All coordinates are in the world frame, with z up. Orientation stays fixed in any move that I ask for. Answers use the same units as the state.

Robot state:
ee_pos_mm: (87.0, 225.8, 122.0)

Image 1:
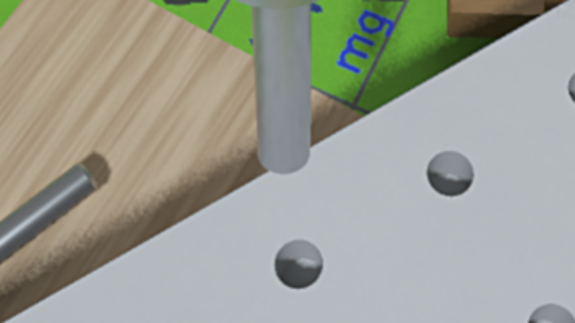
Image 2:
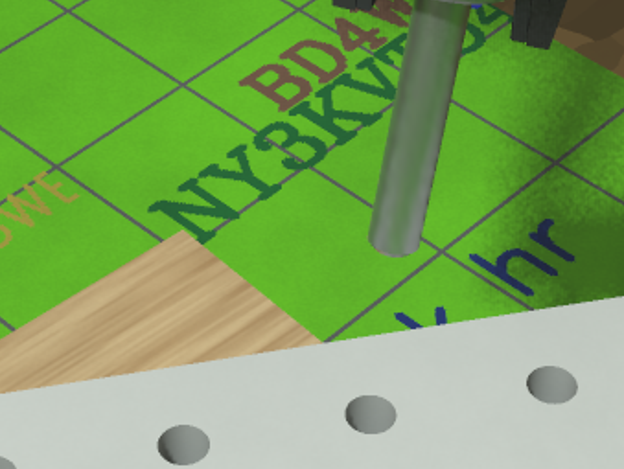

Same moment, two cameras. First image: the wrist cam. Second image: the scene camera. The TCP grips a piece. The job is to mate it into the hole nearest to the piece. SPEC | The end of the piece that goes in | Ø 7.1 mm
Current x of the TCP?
87.0
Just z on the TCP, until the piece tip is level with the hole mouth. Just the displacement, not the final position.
(0.0, 0.0, -25.7)
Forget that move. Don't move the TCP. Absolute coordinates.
(87.0, 225.8, 122.0)
